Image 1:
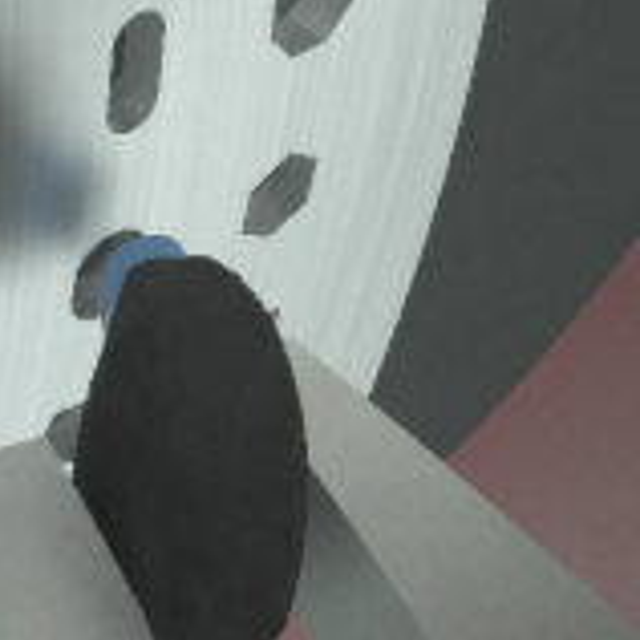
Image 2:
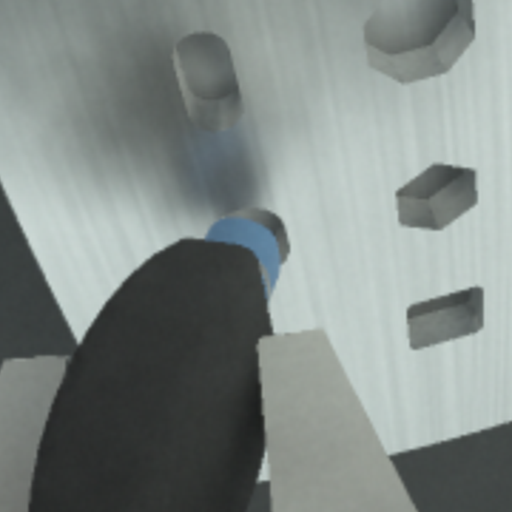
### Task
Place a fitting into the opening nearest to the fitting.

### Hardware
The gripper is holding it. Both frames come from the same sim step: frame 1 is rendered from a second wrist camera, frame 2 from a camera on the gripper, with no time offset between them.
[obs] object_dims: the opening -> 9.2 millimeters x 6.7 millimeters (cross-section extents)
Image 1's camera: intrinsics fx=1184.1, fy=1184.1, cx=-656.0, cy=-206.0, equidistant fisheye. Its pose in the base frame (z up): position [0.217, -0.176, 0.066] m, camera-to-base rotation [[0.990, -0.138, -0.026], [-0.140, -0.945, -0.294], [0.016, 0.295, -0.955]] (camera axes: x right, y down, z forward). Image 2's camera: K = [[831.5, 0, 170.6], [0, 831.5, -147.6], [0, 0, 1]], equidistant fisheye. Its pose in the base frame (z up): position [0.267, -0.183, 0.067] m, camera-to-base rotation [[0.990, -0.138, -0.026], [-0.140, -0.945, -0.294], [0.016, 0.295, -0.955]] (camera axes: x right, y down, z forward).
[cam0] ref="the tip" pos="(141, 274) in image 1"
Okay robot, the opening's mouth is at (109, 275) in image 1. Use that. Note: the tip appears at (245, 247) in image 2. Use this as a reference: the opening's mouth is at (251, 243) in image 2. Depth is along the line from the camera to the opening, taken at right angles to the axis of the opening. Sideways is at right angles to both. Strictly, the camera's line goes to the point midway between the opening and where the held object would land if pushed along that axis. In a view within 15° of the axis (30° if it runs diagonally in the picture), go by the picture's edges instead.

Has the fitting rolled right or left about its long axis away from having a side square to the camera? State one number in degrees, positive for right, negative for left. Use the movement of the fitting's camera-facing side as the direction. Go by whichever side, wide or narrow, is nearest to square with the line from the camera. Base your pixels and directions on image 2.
-20

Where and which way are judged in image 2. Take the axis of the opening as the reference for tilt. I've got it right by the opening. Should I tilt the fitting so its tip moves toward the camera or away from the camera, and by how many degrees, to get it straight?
Tip away from the camera, 6°

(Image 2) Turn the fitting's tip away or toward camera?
away

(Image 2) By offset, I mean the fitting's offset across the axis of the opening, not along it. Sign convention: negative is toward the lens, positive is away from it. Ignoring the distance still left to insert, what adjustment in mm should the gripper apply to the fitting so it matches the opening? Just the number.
3.8

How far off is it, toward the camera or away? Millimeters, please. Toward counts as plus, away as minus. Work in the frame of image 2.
+3.8 mm

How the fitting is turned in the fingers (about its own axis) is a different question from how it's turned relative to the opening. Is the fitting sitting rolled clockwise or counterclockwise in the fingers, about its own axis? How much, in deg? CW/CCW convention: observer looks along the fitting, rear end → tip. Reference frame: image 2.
0 deg

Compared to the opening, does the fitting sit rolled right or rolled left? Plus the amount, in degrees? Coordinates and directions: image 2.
right, 3 deg

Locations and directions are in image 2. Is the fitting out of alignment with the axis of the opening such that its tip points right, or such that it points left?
right

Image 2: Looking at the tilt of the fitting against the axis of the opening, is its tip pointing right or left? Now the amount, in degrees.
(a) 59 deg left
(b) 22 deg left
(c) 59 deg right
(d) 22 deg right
d
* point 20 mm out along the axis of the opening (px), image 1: (247, 452)
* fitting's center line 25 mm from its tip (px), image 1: (186, 576)
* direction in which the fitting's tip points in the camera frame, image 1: [0.34, -0.42, 0.84]
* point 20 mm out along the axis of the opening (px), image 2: (275, 416)
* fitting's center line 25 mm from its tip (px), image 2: (139, 503)
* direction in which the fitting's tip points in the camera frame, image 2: [0.34, -0.42, 0.84]
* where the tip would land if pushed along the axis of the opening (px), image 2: (241, 215)
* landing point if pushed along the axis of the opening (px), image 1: (112, 240)

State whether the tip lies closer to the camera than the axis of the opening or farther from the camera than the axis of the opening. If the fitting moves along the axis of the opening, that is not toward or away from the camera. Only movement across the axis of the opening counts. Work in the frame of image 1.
closer

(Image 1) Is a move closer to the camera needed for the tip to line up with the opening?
no
